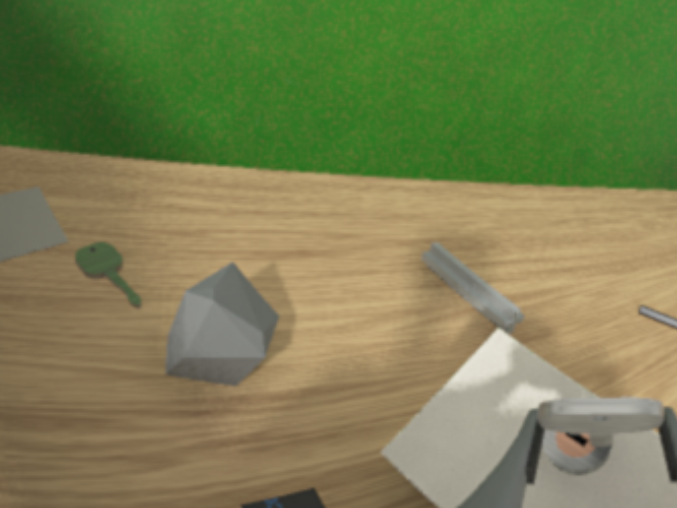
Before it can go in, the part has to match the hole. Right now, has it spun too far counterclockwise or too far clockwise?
counterclockwise

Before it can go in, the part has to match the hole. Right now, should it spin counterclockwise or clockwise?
clockwise

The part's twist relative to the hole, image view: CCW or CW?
CCW

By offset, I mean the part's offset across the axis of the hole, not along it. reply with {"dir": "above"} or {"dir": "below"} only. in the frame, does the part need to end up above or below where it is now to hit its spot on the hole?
{"dir": "above"}

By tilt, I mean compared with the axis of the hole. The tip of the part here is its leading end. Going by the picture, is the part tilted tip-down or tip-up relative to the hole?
tip-up

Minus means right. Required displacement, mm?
7 mm

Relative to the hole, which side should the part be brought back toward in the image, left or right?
Left

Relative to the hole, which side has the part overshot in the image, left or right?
Right
